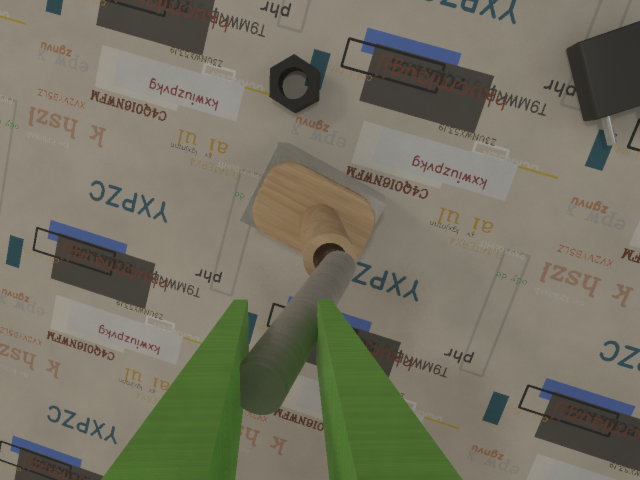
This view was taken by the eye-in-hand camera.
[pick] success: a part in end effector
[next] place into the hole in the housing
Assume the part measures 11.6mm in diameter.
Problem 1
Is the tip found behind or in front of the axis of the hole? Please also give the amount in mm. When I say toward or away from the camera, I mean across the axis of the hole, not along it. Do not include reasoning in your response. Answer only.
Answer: Behind, 1 mm
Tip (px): (338, 267)
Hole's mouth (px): (329, 259)
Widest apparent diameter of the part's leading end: 34 px
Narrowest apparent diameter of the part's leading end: 31 px
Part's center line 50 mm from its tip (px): (296, 330)
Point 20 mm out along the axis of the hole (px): (335, 278)
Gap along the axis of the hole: 8 mm
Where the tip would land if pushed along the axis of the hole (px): (336, 259)
